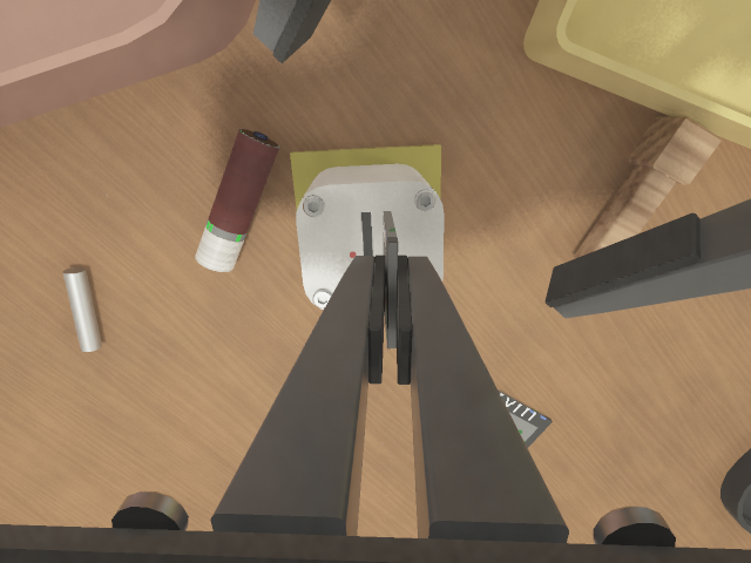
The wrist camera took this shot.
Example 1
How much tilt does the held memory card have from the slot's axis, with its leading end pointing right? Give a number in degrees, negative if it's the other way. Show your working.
Leading end at (386, 254)
30 mm back along its center line: (391, 294)
If it were straight, that would be at (394, 298)
The difference has a component of 2.4 px left
At about 4.71 px/mm, that's 2.4 / 4.71 = 0.5 mm
Its rear end leans asin(0.5 / 30) = 1° that way, so its leading end points right
Answer: 1
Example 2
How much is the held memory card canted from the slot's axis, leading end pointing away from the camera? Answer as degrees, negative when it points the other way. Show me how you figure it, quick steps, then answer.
If it were straight, the held memory card would be seen about 19° from end-on
It's seen about 17° from end-on
Its rear end leans 19 - 17 = 2° towards the camera, so its leading end points away from the camera
Answer: 2
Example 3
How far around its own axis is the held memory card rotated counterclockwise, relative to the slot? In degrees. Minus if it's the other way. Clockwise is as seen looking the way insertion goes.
-2
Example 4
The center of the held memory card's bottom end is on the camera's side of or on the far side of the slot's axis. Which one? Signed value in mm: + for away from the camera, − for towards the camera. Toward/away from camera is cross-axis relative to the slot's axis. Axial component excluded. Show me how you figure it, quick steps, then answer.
Leading end at (386, 254), slot at (368, 253)
Gap along the axis ≈ 7.9 mm
Pushed straight in, it lands at (385, 245)
Its miss has a component of 6.0 px towards the camera
Scale that way ≈ 3.25 px/mm
Offset = 6.0 / 3.25 = 1.8 mm
Answer: -1.8
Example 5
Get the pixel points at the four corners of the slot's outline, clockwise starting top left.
(361, 212), (371, 212), (374, 292), (365, 292)
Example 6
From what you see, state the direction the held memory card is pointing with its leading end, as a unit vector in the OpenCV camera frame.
[-0.01, -0.34, 0.94]
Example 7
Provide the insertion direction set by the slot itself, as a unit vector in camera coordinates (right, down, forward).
[-0.03, -0.37, 0.93]
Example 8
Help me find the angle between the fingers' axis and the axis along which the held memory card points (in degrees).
6
